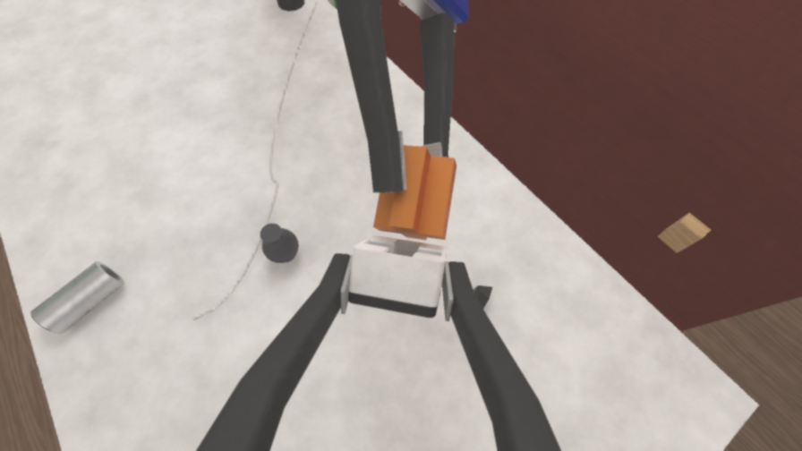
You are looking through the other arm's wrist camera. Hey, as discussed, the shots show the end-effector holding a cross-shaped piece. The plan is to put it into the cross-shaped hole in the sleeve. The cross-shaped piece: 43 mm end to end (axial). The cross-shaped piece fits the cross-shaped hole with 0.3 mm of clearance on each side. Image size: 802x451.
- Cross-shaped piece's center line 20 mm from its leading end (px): [415, 198]
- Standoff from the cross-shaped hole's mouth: 5.7 mm

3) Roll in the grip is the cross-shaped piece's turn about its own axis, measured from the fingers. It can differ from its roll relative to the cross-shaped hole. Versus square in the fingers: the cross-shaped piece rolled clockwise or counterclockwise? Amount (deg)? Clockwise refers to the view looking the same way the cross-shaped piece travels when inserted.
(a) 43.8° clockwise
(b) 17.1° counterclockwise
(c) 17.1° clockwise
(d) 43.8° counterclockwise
b
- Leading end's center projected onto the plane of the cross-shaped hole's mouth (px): [407, 243]
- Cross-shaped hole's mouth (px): [404, 247]

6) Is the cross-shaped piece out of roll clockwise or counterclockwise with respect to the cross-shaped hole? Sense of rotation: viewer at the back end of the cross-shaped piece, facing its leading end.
Clockwise

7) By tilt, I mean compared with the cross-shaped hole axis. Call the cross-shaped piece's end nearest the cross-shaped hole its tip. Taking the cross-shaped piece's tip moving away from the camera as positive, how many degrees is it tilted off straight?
-16.1°

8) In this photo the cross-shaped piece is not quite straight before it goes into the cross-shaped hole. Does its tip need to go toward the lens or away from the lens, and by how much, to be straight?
Away from the lens, 16.1°
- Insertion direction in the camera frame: [-0.13, 0.98, 0.13]

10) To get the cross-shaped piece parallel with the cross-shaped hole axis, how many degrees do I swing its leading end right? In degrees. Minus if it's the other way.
2.0

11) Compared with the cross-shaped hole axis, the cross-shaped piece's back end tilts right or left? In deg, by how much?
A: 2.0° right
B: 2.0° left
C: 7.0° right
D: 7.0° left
A

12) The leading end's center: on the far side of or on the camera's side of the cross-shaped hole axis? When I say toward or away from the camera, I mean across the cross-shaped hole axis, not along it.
Far side

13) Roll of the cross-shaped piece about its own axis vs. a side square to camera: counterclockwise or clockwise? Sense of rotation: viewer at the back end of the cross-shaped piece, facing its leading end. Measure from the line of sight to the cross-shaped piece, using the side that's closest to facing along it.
Clockwise
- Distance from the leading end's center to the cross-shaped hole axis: 11.1 mm
